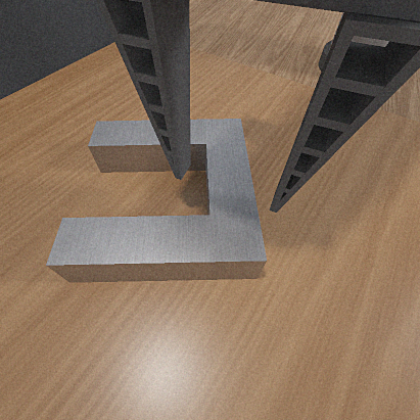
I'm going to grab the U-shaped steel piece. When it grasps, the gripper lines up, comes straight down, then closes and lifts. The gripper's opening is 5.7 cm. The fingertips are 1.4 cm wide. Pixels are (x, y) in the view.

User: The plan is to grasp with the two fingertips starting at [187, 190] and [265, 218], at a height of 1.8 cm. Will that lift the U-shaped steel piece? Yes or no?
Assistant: No
